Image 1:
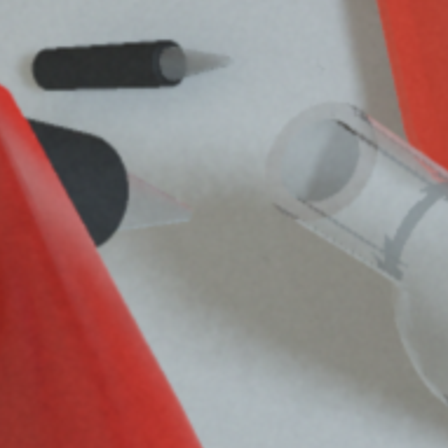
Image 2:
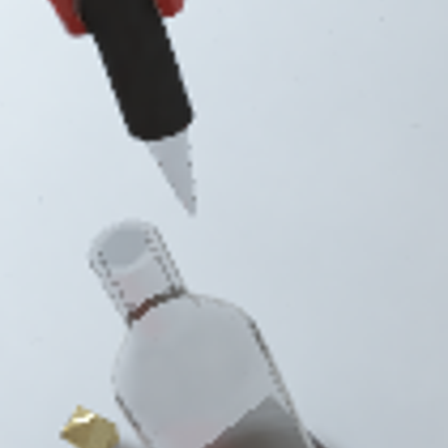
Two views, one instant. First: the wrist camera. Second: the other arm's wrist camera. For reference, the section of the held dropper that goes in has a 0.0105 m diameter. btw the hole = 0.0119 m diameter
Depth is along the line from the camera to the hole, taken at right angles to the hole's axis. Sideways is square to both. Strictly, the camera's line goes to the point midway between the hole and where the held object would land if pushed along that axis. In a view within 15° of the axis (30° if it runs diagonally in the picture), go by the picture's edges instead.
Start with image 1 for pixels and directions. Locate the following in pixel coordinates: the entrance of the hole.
(319, 160)

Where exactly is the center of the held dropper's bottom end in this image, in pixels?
(186, 213)

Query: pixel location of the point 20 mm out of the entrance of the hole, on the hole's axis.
(220, 95)

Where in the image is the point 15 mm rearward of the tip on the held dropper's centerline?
(121, 200)

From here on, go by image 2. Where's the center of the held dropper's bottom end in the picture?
(192, 212)

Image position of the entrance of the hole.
(123, 247)

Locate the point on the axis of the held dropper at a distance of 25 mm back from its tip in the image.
(160, 119)

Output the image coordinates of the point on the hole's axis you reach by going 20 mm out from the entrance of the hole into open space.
(93, 192)

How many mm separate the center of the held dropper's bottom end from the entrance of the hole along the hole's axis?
6 mm

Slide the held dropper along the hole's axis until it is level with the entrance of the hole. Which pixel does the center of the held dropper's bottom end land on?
(199, 228)

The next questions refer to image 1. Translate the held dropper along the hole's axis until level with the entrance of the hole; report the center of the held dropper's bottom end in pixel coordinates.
(213, 229)

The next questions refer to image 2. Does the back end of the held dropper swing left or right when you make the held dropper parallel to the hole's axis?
left

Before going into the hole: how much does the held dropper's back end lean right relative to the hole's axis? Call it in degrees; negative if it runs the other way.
6

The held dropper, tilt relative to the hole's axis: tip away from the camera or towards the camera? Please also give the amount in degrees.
18° towards
